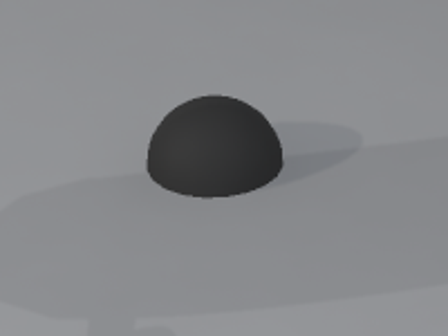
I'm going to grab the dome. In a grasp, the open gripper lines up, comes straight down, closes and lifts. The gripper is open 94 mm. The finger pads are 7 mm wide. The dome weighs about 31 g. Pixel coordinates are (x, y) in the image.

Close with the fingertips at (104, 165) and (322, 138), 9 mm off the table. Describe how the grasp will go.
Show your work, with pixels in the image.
Way in: clear.
The fingers overlap it by 21 mm from their tips.
Width at the pads: 54 mm
Once gripped, the pads press on it about 25° from head-on.
Weight: about 31 g
Center of mass: (214, 140), 5 mm horizontally from the middle of where it's gripped
The pads can hold that.
Answer: It's held firmly, and lifts cleanly.
